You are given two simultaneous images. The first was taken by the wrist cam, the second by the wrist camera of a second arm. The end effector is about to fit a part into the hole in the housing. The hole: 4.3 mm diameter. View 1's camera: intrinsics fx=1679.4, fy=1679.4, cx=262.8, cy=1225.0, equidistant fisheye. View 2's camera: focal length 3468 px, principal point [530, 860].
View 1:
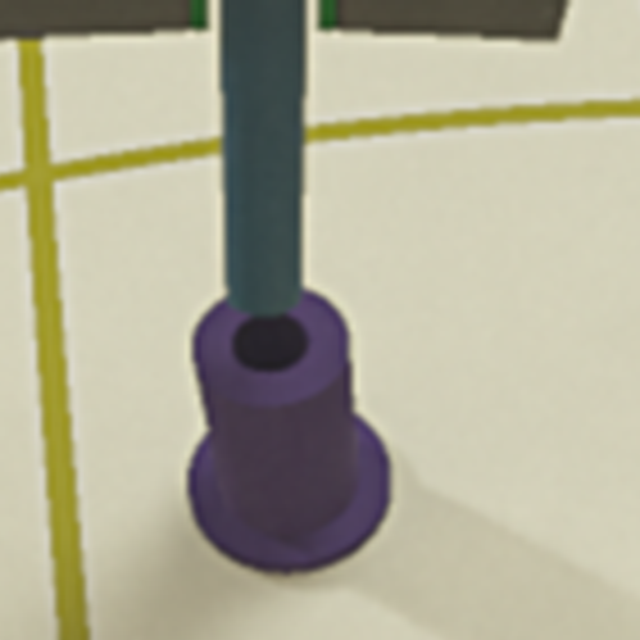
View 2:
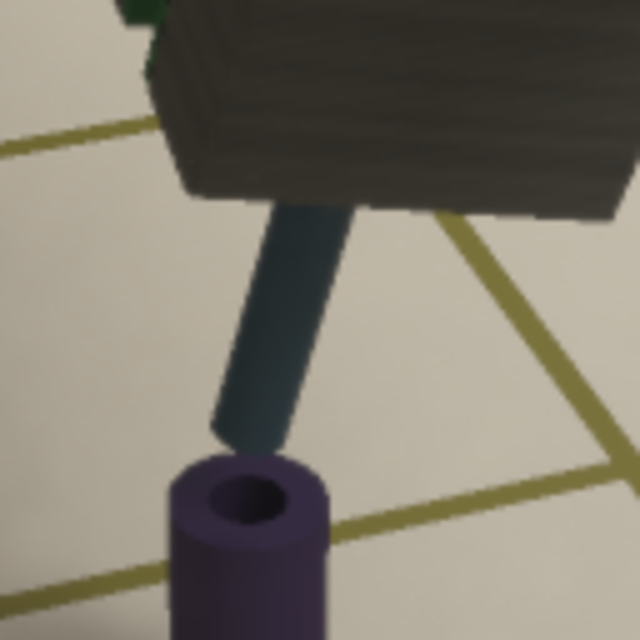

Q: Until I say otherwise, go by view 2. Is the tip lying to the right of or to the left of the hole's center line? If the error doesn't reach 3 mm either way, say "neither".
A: neither
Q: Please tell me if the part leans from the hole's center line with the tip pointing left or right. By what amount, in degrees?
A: Left, 13°
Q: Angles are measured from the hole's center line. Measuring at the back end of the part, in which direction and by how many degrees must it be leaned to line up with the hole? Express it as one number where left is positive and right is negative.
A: +13°
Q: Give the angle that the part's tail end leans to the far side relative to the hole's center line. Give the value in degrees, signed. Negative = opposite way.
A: -2
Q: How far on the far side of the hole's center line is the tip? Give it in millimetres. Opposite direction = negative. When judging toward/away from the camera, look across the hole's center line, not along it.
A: 0.0
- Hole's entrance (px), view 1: [270, 342]
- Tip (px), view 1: [263, 292]
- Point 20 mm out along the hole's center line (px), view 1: [233, 90]
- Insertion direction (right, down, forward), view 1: [0.08, 0.11, 0.99]
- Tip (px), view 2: [248, 431]
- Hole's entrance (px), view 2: [248, 499]
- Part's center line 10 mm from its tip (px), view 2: [292, 280]
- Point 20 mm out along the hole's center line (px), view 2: [247, 180]
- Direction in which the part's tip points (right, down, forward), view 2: [-0.28, 0.69, 0.67]
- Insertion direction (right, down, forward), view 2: [-0.05, 0.73, 0.69]
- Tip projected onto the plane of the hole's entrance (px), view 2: [248, 499]
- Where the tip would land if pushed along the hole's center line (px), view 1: [270, 342]
